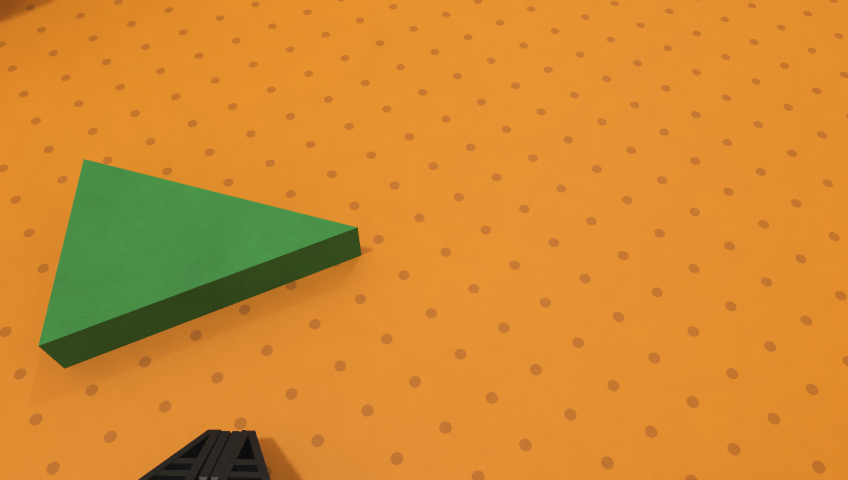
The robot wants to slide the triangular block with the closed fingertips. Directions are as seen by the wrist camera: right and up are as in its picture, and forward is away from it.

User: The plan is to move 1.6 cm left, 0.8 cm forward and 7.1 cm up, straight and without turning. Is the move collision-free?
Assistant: Yes.

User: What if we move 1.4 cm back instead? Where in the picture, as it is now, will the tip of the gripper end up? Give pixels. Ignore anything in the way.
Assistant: [214, 470]
